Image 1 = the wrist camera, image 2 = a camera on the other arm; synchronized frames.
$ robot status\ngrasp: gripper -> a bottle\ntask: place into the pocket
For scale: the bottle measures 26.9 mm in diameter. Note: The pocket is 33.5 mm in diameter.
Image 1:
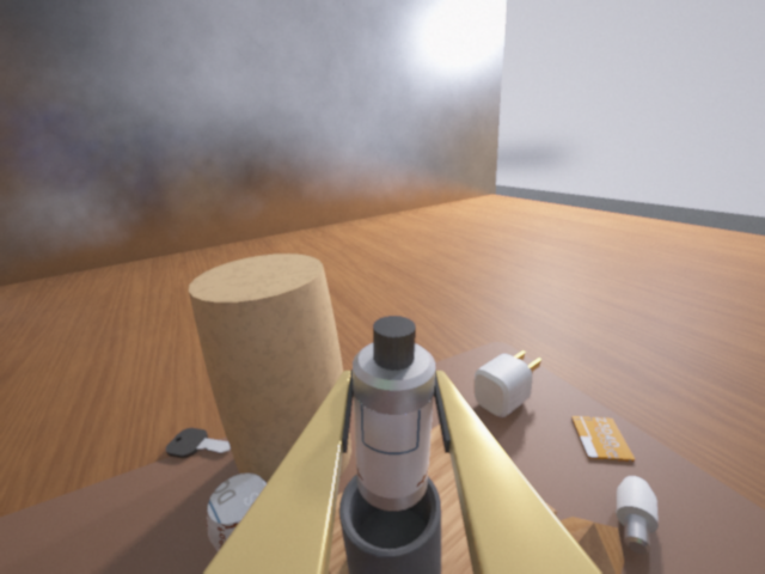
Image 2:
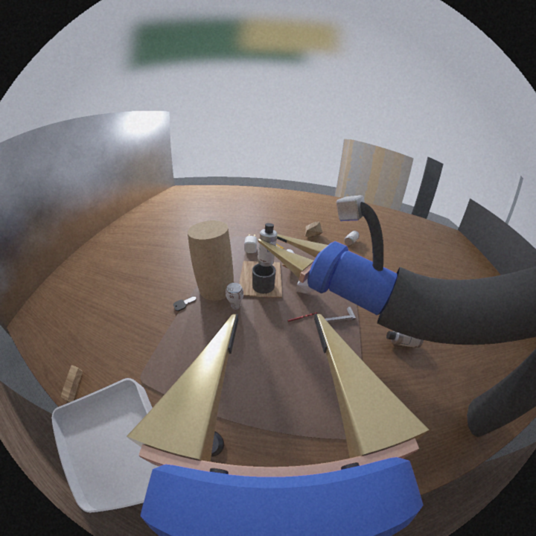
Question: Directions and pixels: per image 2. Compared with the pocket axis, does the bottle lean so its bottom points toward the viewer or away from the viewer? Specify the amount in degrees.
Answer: toward, 3 deg

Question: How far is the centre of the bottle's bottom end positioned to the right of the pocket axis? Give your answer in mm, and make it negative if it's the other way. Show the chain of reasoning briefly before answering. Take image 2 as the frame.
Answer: Bottom at (265, 262), pocket at (264, 269)
Gap along the axis ≈ 14.6 mm
Pushed straight in, it lands at (265, 269)
Its miss has a component of 1.4 px to the right
Scale that way ≈ 0.58 px/mm
Offset = 1.4 / 0.58 = 2.4 mm
=> 2.4

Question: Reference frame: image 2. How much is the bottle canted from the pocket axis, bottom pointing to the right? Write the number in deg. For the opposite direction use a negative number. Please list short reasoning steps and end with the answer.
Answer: Bottom at (265, 262)
50 mm back along its center line: (268, 235)
If it were straight, that would be at (266, 236)
The difference has a component of 1.5 px to the right
At about 0.65 px/mm, that's 1.5 / 0.65 = 2.3 mm
Its back end leans asin(2.3 / 50) = 3° that way, so its bottom points to the left
=> -3

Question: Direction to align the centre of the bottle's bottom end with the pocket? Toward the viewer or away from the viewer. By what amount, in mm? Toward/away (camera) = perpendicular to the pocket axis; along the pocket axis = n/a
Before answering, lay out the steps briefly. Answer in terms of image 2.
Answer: Image 2: bottom at (265, 262), pocket at (264, 269)
Image 1: bottom at (392, 480), pocket at (389, 502)
Let g be the gap along the axis, d the offset away from image 2's camera, and s the offset to the right in image 2
s ≈ 2.4 mm
In image 2 it looks 11.6 mm out along the axis: 0.78 g + 0.62 d = 11.6
In image 1 it looks 1.6 mm across the axis (right is positive): 0.83 d + 0.56 s = 1.6
Solving: g = 14.6 mm, d = 0.3 mm
=> toward, 0.3 mm
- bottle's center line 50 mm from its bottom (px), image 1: (393, 374)
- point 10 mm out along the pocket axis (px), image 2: (264, 264)
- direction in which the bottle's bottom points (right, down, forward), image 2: [-0.10, 0.81, 0.58]
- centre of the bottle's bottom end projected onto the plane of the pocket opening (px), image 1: (394, 506)

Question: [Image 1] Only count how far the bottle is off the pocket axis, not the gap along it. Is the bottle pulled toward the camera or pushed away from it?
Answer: pulled
